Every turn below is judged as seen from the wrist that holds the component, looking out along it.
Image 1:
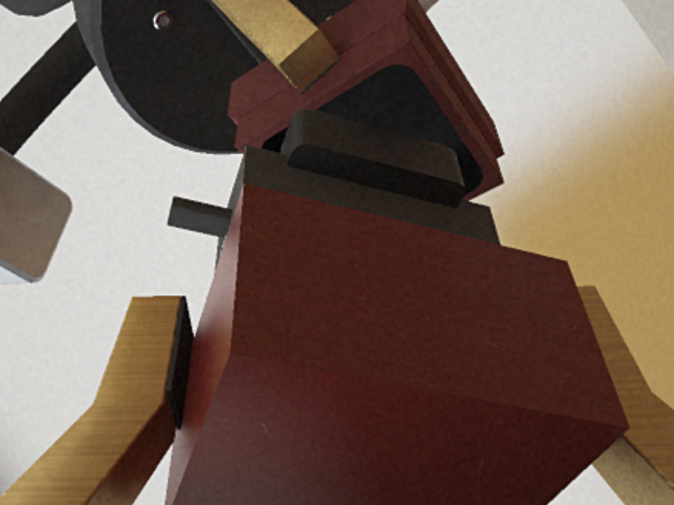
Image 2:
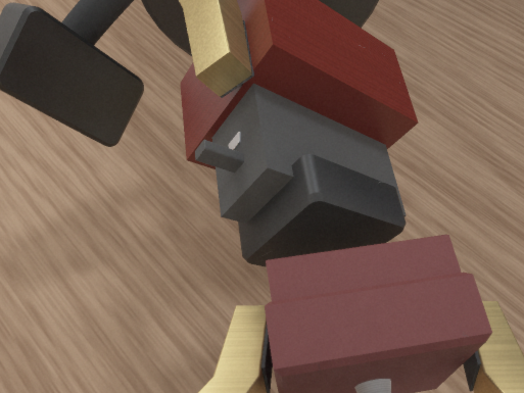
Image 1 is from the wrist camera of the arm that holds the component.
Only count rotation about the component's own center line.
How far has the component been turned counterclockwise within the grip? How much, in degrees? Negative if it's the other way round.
-19
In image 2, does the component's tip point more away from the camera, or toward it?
toward
